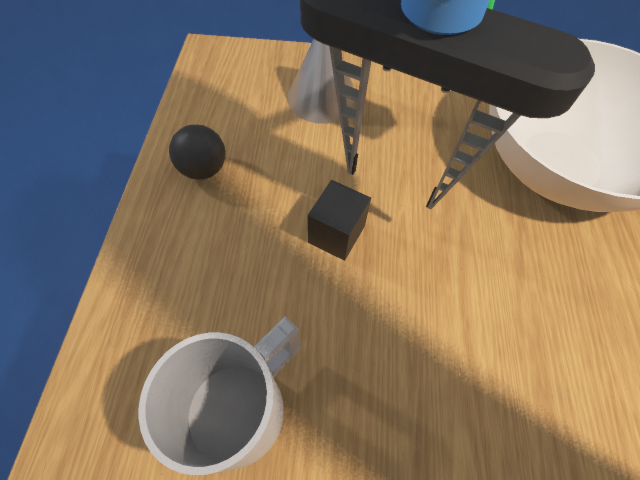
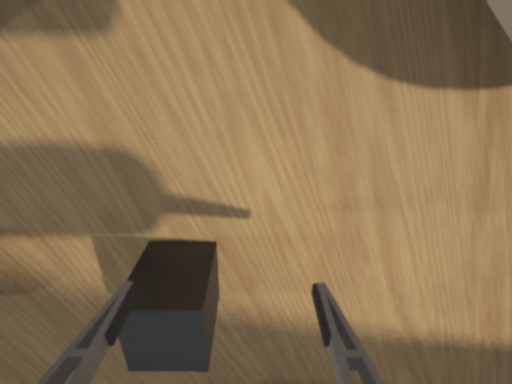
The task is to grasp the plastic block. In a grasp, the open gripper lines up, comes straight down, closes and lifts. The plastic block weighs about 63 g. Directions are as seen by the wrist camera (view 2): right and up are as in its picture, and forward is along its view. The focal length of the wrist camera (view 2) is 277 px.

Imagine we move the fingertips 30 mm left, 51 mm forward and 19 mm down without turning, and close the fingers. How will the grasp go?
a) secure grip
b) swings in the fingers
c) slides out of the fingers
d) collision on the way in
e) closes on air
a
